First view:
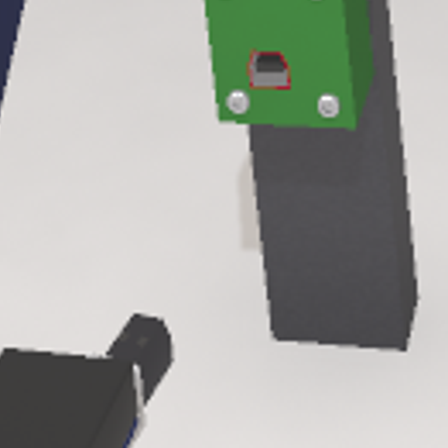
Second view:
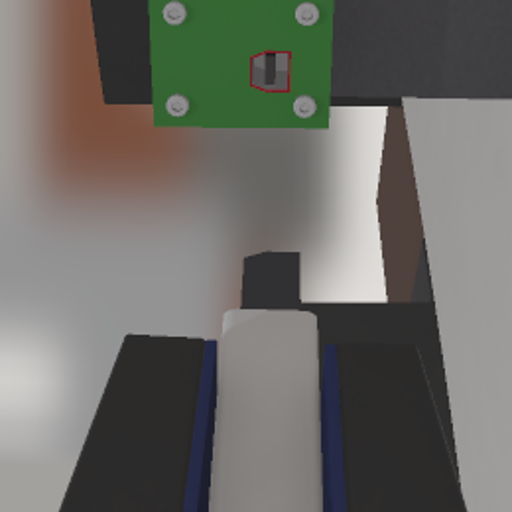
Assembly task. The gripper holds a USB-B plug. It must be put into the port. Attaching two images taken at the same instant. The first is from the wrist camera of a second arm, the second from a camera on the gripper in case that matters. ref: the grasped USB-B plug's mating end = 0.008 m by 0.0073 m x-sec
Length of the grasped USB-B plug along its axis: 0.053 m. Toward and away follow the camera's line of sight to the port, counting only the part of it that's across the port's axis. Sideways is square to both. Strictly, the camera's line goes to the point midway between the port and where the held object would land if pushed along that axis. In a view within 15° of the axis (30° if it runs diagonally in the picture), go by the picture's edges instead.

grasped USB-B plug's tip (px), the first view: x=151, y=335
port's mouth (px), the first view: x=268, y=69
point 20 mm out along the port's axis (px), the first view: x=243, y=123
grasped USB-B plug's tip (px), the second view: x=271, y=273
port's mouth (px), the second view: x=270, y=71
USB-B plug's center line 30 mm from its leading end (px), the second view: x=266, y=456
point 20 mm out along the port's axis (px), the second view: x=269, y=107
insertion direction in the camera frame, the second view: [-0.02, -0.43, 0.90]
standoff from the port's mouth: 78.7 mm
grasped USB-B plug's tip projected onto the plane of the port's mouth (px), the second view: x=273, y=69
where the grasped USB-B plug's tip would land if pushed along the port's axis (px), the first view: x=271, y=72
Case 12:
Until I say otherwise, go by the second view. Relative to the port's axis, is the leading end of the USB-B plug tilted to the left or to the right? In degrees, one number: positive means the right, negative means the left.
0.7
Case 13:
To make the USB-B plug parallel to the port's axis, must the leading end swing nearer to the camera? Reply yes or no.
no
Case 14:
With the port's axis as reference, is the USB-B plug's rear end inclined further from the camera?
yes
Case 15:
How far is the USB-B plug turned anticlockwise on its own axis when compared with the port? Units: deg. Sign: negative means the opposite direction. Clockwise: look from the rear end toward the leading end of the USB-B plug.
-1.3
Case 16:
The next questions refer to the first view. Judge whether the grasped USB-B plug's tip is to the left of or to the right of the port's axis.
right
